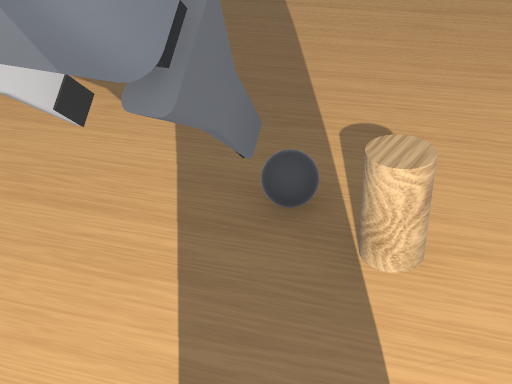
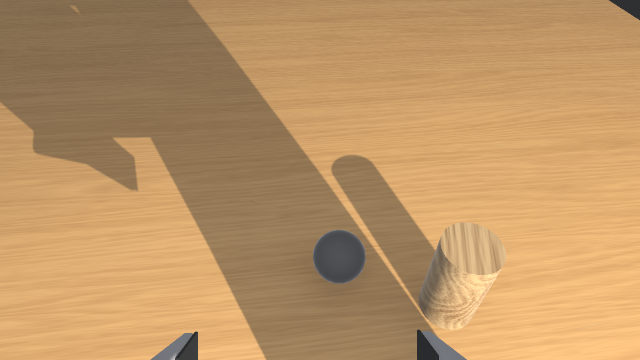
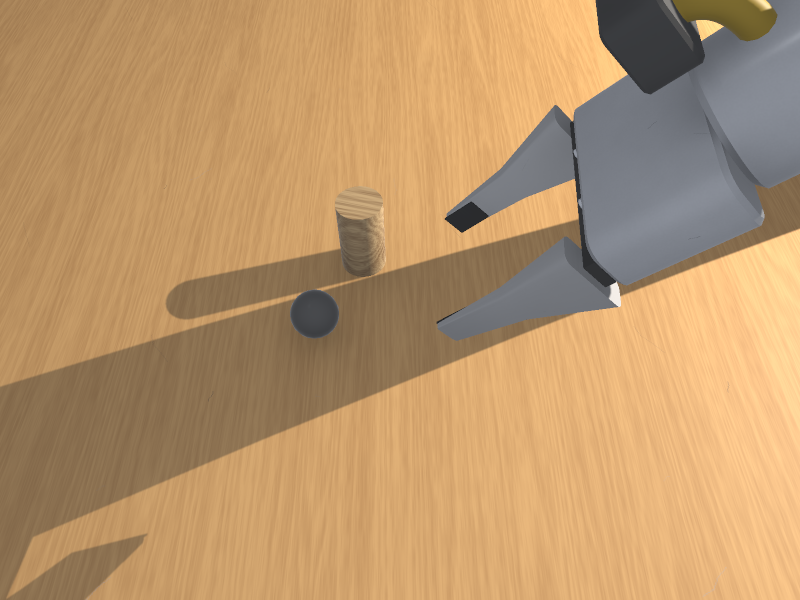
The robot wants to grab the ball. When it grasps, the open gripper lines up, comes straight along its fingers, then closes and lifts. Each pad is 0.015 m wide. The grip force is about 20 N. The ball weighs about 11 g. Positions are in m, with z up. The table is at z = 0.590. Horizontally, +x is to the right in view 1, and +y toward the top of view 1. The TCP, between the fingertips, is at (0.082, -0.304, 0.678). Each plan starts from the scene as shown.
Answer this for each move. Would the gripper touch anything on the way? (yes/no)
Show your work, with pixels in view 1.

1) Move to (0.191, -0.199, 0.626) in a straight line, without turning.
Path of the gripper's tip: (164, 124) to (383, 116)
Height above the table: 0.088 m to 0.036 m
After 0.078 m, a finger hits the wooden cylinder at (365, 147).
Answer: yes

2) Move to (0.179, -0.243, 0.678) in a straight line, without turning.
Path of the gripper's tip: (164, 124) to (381, 60)
Height above the table: 0.088 m to 0.088 m
Nothing is in the way.
Answer: no

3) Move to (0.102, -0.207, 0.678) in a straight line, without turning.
Path of the gripper's tip: (164, 124) to (222, 40)
Height above the table: 0.088 m to 0.088 m
Nothing is in the way.
Answer: no

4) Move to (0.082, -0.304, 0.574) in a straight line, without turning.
Path of the gripper's tip: (164, 124) to (188, 314)
Height above the table: 0.088 m to -0.016 m
After 0.083 m, a finger hits the table at (113, 277).
Answer: yes

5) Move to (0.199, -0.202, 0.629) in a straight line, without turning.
Path of the gripper's tip: (164, 124) to (398, 113)
Height above the table: 0.088 m to 0.039 m
After 0.082 m, a finger hits the wooden cylinder at (374, 144).
Answer: yes
